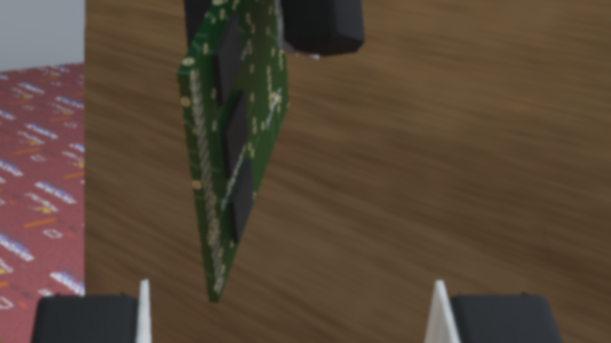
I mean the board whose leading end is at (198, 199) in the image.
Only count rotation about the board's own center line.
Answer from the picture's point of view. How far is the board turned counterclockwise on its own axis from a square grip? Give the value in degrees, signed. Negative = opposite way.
-15
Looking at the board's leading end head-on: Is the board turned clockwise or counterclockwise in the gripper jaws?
clockwise
